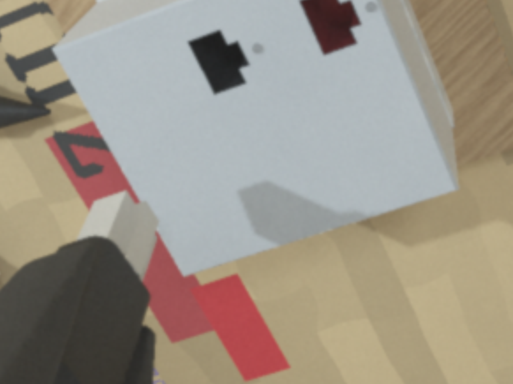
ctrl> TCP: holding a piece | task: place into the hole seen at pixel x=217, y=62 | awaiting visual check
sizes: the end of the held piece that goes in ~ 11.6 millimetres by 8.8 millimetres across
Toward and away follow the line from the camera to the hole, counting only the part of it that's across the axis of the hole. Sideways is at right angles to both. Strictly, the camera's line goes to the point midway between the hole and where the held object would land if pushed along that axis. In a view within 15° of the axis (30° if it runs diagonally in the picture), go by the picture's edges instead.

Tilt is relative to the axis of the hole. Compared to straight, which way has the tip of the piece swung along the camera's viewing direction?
Toward the camera
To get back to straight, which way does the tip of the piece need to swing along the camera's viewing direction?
Away from the camera
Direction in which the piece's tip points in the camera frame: [0.01, -0.48, 0.88]
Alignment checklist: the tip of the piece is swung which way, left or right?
left
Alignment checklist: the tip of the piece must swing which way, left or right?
right
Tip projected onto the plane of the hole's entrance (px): (154, 164)
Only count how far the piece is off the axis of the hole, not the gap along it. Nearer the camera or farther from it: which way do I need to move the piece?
Nearer the camera.
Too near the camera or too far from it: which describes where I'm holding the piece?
Too far from it.
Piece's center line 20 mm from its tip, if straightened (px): (90, 287)
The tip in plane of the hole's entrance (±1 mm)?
No
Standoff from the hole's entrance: 19.7 mm
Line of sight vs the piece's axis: 41°
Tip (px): (126, 218)
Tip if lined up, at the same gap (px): (194, 107)
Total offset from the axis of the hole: 27.1 mm
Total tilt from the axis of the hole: 5°
